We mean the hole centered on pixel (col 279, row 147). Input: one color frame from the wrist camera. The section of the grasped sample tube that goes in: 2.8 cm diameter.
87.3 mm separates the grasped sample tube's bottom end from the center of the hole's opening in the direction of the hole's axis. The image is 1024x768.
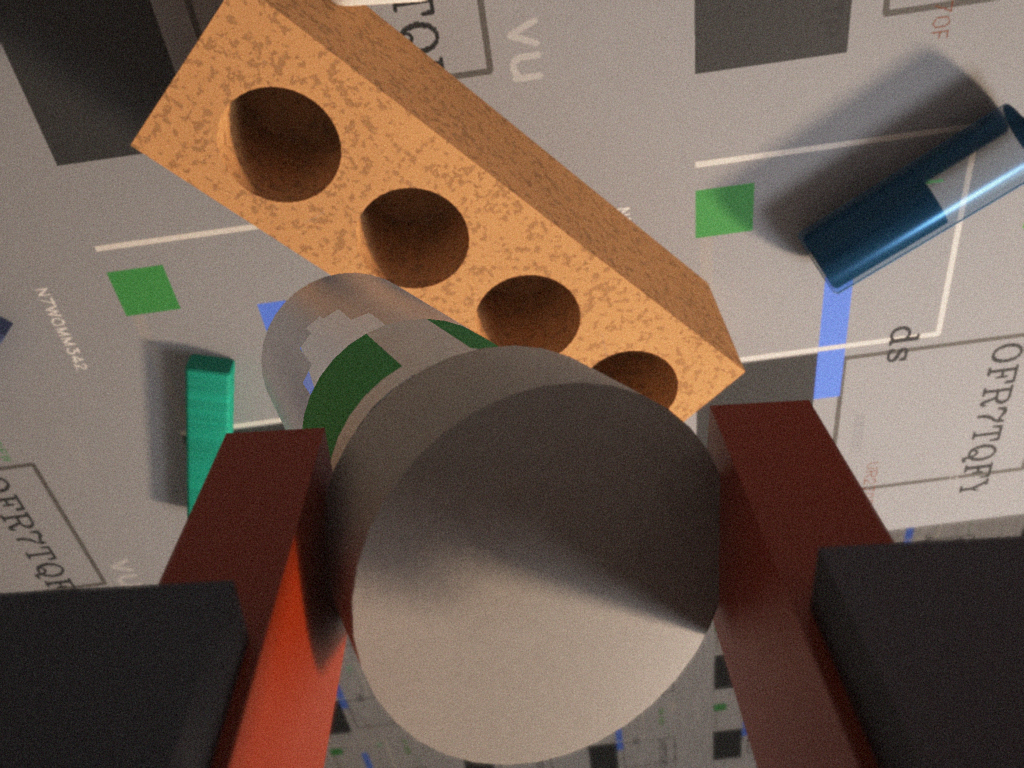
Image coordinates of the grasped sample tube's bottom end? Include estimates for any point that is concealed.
[349, 358]

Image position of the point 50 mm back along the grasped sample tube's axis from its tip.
[441, 457]

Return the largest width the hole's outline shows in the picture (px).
129 px

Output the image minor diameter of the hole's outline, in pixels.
111 px

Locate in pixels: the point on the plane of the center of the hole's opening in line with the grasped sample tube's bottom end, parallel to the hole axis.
[382, 141]

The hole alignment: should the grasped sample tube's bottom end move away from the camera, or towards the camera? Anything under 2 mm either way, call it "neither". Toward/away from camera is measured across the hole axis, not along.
away

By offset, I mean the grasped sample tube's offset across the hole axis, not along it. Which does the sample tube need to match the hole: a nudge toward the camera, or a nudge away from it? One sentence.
It needs a nudge away from the camera.

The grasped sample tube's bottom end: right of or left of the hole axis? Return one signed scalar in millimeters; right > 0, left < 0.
22.5

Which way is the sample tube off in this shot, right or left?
It's off to the right.

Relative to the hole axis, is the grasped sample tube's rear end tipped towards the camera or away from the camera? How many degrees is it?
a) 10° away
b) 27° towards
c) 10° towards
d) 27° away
b

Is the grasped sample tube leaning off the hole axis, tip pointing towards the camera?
no

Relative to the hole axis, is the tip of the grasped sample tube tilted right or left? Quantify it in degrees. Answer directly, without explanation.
left, 10°

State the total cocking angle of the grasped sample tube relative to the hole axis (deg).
28°
